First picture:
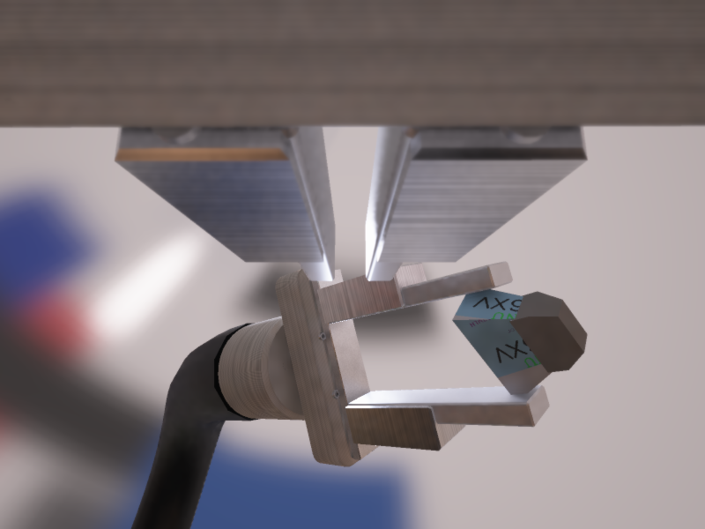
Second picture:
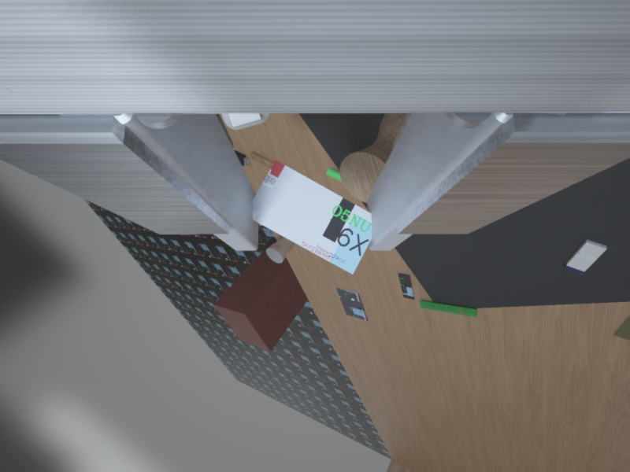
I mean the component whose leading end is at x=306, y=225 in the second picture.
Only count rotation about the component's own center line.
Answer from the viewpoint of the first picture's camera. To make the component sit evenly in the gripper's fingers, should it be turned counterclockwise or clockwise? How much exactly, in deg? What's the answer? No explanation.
29 degrees clockwise
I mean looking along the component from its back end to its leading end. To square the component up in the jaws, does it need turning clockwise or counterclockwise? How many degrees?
29 degrees counterclockwise
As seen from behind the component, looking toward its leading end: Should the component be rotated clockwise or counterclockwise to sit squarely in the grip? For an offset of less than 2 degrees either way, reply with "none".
Counterclockwise
